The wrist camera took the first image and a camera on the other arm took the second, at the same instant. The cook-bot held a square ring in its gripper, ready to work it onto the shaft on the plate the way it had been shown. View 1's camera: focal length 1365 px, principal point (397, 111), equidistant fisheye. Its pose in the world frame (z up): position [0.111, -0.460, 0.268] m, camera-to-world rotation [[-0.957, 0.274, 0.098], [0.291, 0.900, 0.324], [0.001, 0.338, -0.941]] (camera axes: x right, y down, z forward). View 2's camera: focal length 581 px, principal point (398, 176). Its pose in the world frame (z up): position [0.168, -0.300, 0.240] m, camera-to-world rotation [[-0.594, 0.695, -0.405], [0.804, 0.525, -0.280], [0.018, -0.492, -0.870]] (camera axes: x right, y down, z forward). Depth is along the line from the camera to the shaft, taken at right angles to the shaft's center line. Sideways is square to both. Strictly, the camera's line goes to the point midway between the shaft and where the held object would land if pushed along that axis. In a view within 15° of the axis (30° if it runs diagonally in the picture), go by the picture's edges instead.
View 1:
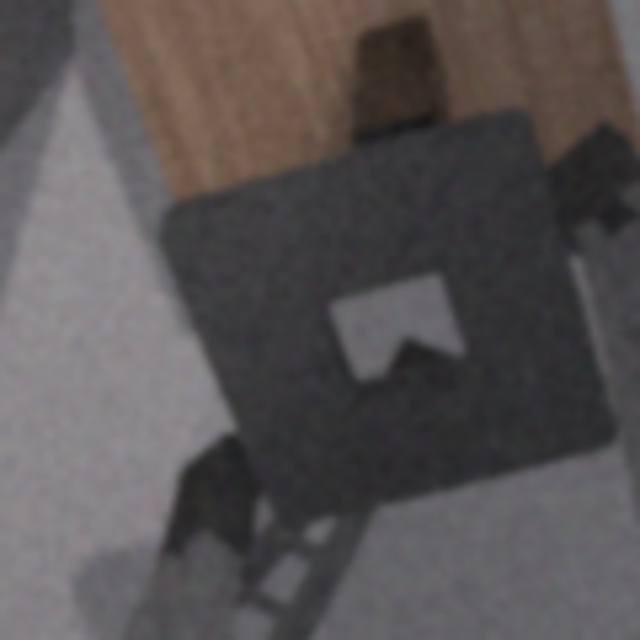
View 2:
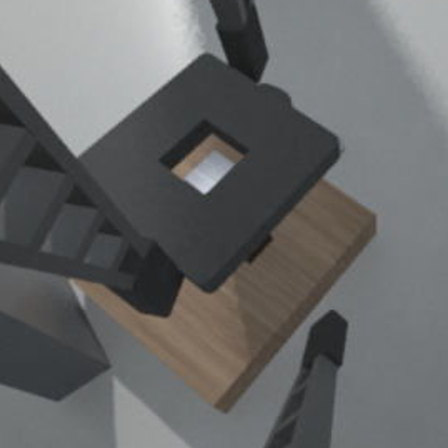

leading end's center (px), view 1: (396, 316)
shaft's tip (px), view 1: (405, 162)
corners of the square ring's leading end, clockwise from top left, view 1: (160, 203), (527, 99), (615, 417), (283, 501)
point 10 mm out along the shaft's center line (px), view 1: (405, 190)
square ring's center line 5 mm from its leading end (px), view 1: (396, 335)
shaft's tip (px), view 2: (214, 174)
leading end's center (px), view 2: (211, 169)
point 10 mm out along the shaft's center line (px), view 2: (205, 157)
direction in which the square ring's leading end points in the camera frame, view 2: [-0.02, 0.49, 0.87]
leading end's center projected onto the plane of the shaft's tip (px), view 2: (231, 208)
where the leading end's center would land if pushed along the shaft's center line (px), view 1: (396, 244)
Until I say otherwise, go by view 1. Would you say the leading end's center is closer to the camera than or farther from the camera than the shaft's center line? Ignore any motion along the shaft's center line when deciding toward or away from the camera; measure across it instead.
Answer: farther
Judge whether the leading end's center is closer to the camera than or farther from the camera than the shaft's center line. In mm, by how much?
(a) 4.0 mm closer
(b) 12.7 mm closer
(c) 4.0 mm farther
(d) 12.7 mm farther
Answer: d
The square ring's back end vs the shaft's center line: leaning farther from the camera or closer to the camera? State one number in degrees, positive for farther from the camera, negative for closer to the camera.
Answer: 0.0
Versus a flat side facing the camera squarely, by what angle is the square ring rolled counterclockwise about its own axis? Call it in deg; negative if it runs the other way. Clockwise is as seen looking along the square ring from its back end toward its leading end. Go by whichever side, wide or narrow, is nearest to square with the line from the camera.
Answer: 17.0
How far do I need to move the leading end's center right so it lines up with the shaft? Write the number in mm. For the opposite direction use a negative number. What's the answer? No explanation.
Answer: 1.3
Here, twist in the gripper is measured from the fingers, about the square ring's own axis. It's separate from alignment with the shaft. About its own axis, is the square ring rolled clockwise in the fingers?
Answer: yes
